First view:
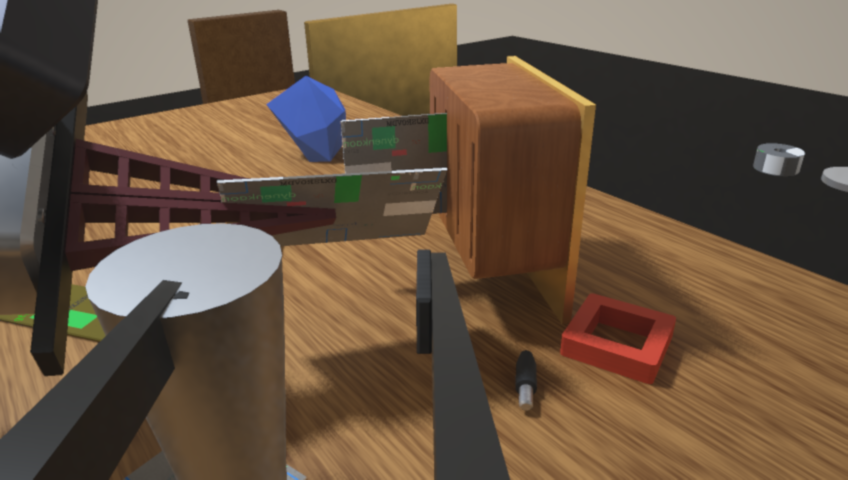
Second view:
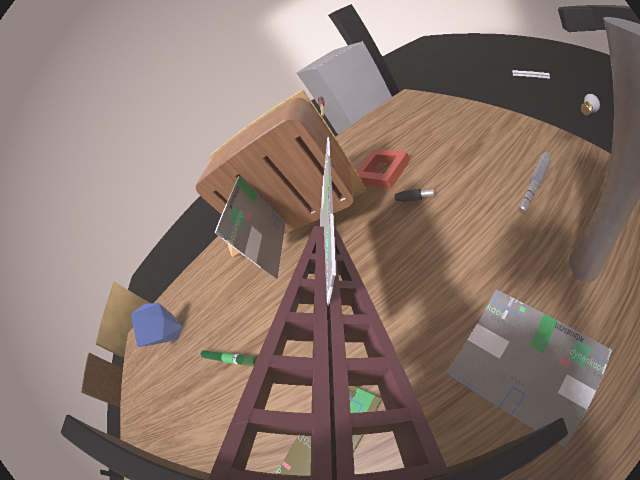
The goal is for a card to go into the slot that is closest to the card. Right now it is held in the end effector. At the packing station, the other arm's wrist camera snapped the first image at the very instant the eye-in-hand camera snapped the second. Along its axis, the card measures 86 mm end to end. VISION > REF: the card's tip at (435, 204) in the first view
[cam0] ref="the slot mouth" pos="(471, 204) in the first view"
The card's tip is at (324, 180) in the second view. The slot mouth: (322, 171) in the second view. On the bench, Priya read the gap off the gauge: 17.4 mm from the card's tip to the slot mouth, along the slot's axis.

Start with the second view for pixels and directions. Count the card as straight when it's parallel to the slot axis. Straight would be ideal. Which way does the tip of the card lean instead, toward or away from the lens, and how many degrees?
Away from the lens, 4°
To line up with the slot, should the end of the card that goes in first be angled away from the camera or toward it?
toward
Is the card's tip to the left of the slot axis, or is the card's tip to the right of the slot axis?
Right
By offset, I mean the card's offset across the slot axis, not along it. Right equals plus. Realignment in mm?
-1.2 mm
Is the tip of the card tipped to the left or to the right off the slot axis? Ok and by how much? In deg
0°
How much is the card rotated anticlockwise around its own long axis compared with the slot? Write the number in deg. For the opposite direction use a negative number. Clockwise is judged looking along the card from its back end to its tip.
-35
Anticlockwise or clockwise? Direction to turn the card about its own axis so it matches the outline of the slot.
Anticlockwise
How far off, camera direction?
5.0 mm too close to the camera.
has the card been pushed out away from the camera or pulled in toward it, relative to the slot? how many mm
pulled in toward the camera, 5.0 mm
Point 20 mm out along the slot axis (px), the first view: (427, 209)
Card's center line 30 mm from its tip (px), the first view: (365, 209)
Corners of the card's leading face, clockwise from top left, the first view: (446, 169), (446, 171), (425, 233), (425, 231)
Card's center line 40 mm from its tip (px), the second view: (324, 227)
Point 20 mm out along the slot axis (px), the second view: (321, 189)
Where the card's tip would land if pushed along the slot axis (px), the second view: (324, 164)
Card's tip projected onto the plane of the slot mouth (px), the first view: (474, 200)
